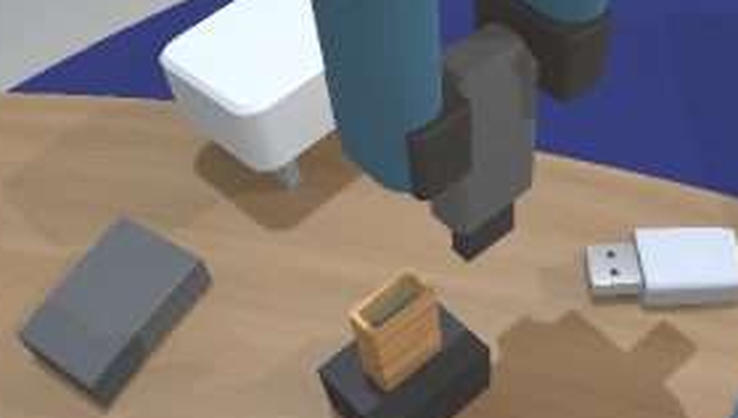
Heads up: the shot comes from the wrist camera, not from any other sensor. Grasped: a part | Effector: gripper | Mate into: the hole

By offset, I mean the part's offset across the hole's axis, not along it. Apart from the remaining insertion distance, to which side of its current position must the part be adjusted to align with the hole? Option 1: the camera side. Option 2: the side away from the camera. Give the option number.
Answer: 1
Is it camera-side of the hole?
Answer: No.
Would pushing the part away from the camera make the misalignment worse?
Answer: Yes
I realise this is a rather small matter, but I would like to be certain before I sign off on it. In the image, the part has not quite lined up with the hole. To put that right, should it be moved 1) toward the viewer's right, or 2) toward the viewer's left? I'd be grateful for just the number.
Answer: 2
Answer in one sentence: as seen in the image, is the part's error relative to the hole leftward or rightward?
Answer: Its error is rightward.
